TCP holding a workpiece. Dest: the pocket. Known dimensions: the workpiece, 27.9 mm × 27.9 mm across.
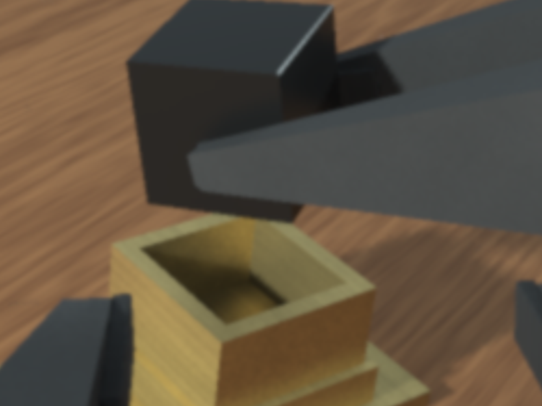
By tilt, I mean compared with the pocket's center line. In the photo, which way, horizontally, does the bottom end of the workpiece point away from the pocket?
Right
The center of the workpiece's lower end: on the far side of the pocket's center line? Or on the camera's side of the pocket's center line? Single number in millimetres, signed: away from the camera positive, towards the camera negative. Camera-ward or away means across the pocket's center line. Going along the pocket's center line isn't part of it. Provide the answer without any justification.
-0.6
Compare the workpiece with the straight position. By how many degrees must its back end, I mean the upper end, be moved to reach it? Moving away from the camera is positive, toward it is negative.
+2.0°
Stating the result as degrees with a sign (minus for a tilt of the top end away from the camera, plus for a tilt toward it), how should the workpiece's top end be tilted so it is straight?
-2.0°
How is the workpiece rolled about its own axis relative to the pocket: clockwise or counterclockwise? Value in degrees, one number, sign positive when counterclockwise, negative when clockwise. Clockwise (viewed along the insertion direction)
+31.4
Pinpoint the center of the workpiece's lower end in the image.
(247, 175)
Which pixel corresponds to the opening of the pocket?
(242, 265)
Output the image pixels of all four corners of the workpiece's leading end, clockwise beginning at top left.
(207, 131), (343, 147), (292, 225), (147, 205)
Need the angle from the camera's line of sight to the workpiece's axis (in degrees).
59.7°
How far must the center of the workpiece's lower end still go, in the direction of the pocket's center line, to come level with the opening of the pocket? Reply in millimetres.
19.9 mm
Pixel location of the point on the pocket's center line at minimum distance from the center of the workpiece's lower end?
(252, 174)
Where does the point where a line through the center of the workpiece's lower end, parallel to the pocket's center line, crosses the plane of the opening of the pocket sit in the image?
(237, 266)
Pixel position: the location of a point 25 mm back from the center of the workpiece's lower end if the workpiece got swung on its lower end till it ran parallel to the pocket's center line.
(260, 51)
